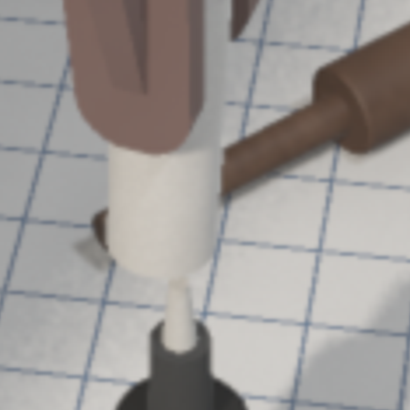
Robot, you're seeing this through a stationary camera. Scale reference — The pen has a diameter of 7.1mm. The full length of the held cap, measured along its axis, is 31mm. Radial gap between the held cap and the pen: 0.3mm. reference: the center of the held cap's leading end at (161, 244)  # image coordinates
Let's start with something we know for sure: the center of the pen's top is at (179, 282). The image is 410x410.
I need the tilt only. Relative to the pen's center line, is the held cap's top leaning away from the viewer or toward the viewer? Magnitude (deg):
5° away
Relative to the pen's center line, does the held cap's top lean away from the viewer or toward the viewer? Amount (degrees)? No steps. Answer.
5° away
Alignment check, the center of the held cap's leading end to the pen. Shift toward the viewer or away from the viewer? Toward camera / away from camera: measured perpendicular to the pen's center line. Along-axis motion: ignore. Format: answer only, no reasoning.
Away
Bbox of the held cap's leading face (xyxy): [107, 208, 216, 280]
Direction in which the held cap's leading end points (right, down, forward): [0.00, 0.73, 0.69]
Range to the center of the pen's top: 26.1 cm
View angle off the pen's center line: 43°
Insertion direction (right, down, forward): [0.05, 0.67, 0.74]
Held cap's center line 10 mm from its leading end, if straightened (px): (160, 170)
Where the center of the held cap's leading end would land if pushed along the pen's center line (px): (162, 293)
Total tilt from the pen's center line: 5°
